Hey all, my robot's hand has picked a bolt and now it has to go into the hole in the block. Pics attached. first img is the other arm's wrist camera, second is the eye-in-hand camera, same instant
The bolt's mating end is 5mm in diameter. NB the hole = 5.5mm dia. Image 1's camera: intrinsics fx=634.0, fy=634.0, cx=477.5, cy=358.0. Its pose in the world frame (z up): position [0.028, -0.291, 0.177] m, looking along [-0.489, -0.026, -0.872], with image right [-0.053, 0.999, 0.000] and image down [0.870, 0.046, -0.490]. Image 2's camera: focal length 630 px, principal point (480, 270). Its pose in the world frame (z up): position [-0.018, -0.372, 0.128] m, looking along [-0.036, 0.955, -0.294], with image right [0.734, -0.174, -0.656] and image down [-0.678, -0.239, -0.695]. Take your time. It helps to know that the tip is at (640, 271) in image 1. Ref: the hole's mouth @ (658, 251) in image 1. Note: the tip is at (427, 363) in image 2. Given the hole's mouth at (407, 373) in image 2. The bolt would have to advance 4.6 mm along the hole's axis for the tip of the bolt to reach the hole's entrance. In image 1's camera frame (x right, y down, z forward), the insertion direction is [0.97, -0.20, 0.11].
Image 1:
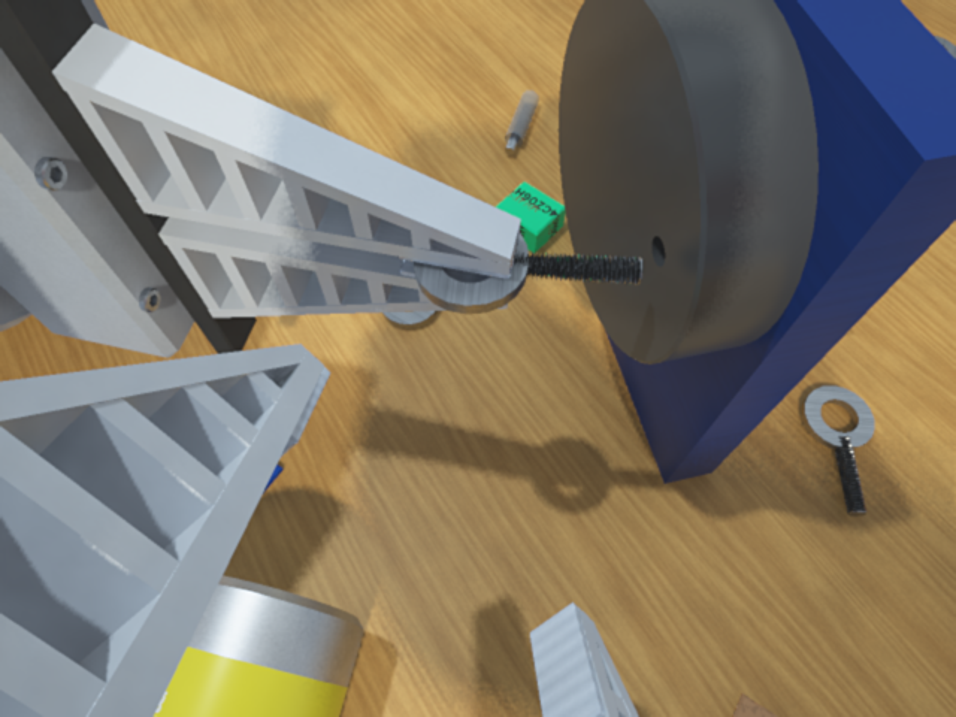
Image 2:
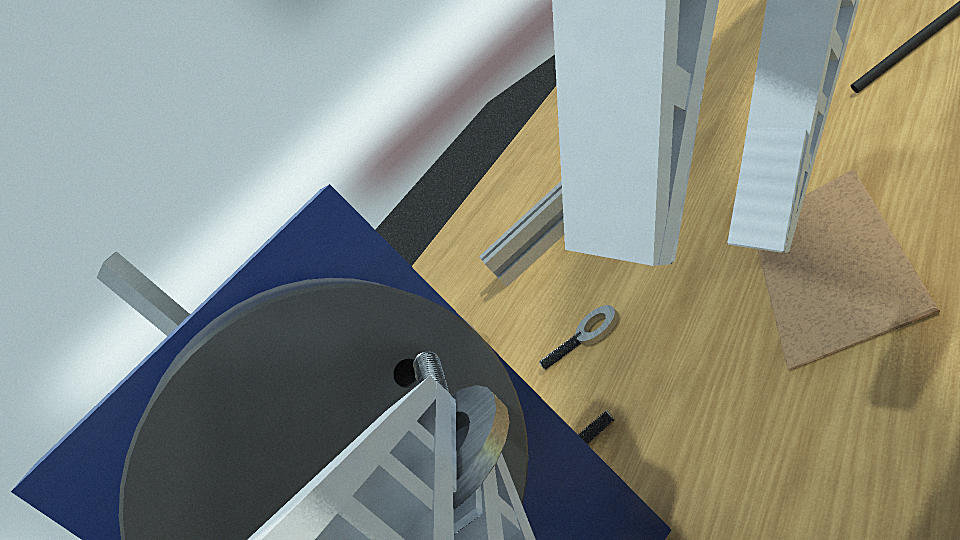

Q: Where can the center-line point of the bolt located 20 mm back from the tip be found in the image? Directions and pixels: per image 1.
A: (524, 265)
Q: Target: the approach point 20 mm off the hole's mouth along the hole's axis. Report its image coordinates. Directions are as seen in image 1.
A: (549, 272)
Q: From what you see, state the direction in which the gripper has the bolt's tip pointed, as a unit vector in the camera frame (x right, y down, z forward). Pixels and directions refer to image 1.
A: [1.00, 0.06, -0.05]
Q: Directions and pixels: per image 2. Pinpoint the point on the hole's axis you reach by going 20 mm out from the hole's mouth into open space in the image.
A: (441, 398)
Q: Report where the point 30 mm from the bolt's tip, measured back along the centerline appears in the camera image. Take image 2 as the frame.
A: (446, 454)
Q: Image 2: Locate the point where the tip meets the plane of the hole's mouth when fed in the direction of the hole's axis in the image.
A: (419, 358)
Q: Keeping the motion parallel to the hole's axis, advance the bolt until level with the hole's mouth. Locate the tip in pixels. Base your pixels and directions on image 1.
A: (665, 266)
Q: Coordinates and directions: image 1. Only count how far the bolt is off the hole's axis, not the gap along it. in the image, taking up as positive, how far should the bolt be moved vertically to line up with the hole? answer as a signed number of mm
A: +2.7 mm
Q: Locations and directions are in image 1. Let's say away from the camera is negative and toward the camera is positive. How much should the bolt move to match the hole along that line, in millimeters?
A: -2.1 mm
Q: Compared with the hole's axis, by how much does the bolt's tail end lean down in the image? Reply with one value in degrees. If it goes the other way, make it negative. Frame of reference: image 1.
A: -14
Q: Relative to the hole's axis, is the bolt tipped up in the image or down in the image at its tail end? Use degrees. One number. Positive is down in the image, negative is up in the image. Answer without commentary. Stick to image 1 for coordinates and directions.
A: -14
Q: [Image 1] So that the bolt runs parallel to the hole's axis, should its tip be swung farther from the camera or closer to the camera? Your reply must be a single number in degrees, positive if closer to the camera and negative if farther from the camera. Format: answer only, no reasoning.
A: -11
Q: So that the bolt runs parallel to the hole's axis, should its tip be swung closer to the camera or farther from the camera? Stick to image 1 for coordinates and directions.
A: farther
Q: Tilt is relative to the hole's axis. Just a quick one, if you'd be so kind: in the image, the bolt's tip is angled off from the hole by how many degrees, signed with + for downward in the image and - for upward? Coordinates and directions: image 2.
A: -13°
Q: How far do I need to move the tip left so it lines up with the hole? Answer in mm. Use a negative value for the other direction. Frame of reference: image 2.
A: 2.3
